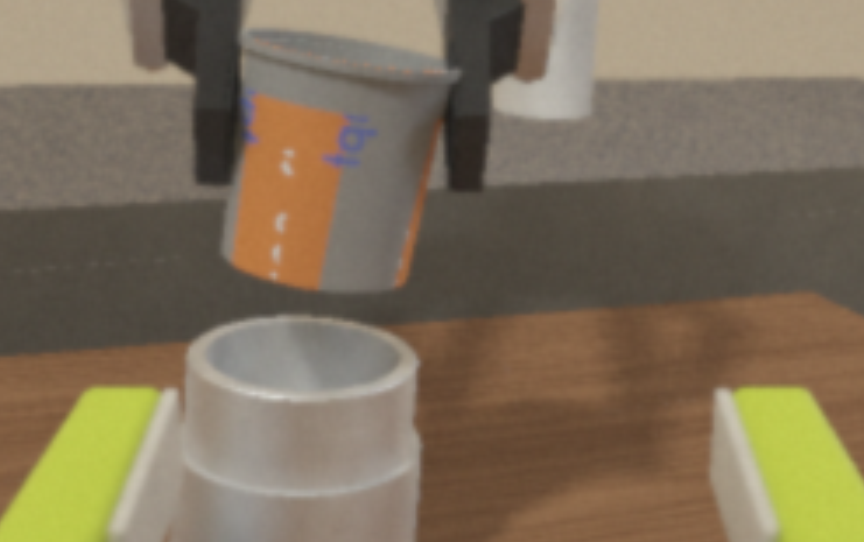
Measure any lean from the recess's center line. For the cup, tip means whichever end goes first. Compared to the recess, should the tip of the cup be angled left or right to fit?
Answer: Right.
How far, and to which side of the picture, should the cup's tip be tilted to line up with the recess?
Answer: 6° to the right
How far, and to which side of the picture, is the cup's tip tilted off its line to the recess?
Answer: 6° to the left
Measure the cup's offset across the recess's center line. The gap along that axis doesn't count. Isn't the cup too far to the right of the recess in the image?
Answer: Yes
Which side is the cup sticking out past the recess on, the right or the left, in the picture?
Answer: right
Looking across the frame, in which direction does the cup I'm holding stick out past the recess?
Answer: To the right.
